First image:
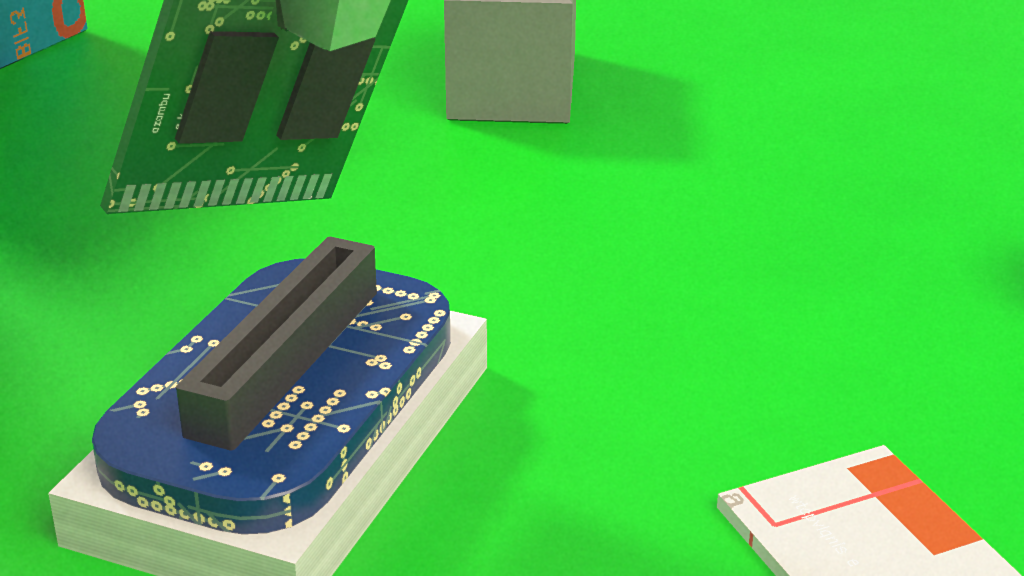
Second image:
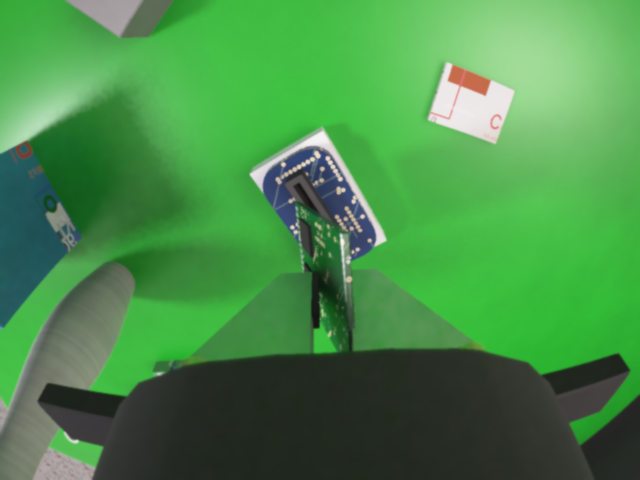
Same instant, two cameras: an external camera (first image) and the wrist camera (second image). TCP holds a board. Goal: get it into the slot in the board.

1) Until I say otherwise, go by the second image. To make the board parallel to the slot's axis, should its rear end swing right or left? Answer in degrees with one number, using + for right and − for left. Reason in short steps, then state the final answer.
Leading end at x=302, y=248
50 mm back along its center line: x=347, y=308
If it were straight, that would be at x=296, y=368
The difference has a component of 50.0 px right
At about 4.73 px/mm, that's 50.0 / 4.73 = 10.6 mm
Its rear end leans asin(10.6 / 50) = 12° that way, so its leading end points left
Final answer: -12
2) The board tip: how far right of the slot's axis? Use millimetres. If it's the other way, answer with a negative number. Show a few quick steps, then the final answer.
Leading end at x=302, y=248, slot at x=320, y=220
Gap along the axis ≈ 13.5 mm
Pushed straight in, it lands at x=303, y=229
Its miss has a component of 16.7 px left
Scale that way ≈ 2.74 px/mm
Offset = 16.7 / 2.74 = 6.1 mm
Final answer: -6.1
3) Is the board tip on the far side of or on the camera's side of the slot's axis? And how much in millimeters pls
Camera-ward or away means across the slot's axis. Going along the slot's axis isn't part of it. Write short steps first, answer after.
The second image: leading end at x=302, y=248, slot at x=320, y=220
The first image: leading end at x=221, y=203, slot at x=282, y=312
Let g be the gap along the axis, d the offset away from the second image's camera, and s the offset to the right in the second image
s ≈ -6.1 mm
In the second image it looks 9.2 mm out along the axis: 0.47 g + 0.88 d + 0.05 s = 9.2
In the first image it looks 13.5 mm out along the axis: 0.85 g - 0.24 d - 0.47 s = 13.5
Solving: g = 13.5 mm, d = 3.6 mm
Final answer: 3.6 mm to the far side
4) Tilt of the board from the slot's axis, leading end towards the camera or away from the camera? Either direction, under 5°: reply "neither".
Away
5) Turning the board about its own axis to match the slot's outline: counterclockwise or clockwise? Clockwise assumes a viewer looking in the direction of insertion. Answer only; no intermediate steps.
Counterclockwise
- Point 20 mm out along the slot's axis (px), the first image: x=269, y=165
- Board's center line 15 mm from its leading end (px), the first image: x=259, y=95
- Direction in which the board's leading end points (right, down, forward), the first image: [-0.37, 0.79, 0.48]
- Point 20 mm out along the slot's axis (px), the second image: x=321, y=250
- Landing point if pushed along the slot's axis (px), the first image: x=231, y=299
